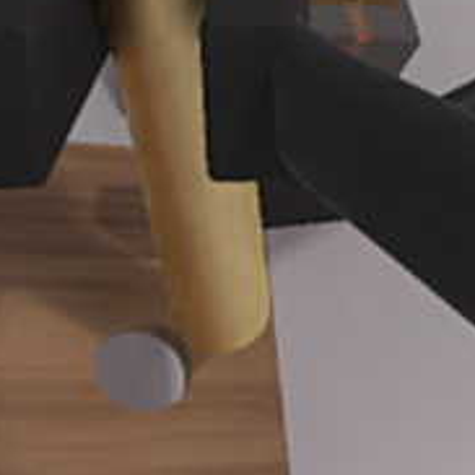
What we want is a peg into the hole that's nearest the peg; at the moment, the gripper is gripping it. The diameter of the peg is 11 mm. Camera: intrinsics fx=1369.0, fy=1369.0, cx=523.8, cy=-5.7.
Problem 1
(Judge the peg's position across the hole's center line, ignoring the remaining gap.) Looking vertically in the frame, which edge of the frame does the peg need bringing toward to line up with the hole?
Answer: The bottom edge
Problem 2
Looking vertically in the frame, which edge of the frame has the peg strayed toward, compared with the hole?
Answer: The top edge
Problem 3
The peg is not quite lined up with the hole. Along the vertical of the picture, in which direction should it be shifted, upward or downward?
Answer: Downward
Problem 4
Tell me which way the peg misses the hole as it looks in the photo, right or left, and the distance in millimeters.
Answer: Right, 5.5 millimeters
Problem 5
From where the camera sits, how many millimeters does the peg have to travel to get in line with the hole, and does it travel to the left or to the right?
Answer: 5.5 mm, to the left
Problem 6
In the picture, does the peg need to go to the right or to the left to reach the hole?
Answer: It needs to go to the left.
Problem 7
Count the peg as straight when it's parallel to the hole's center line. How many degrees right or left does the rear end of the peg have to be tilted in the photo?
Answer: 22° right.
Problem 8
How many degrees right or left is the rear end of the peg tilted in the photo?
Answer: 22° left.
